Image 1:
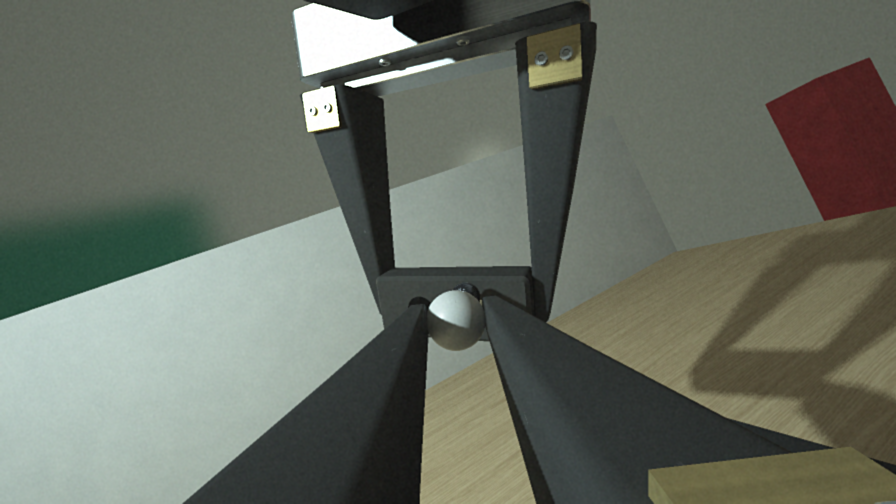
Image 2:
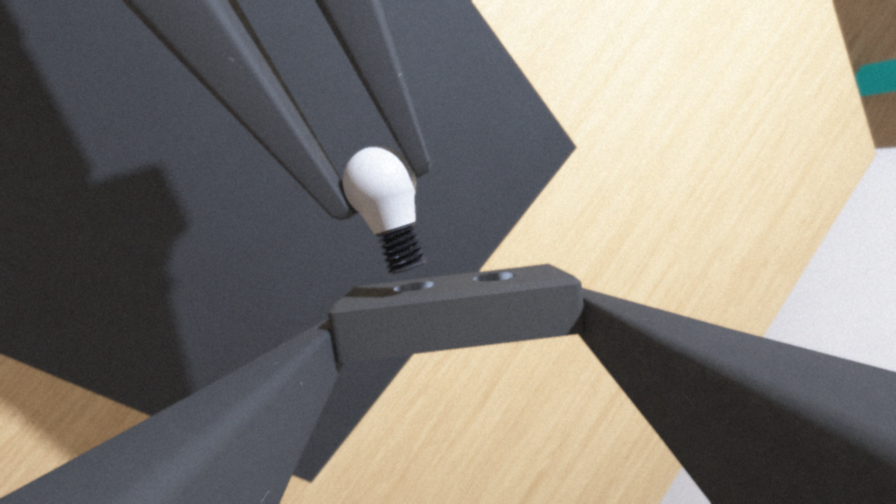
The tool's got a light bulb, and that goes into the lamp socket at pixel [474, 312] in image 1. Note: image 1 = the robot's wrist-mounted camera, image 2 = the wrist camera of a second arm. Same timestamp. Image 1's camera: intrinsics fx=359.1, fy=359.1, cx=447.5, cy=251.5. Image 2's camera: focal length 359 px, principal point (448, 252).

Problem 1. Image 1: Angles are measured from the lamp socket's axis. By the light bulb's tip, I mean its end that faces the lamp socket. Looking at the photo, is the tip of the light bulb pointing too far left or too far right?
It's pointing too far left.

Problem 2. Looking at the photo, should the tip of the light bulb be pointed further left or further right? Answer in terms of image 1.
It should be pointed further right.

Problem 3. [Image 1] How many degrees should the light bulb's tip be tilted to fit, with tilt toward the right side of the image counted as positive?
10°

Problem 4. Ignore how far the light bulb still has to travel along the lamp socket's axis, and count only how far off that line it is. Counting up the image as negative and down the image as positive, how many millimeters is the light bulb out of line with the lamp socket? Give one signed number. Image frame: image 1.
-10 mm

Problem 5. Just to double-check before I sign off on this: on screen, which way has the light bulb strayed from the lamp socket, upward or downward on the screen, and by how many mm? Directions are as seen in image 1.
Upward, 10 mm

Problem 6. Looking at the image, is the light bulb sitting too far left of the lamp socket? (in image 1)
Yes

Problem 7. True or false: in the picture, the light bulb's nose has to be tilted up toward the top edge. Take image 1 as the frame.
True
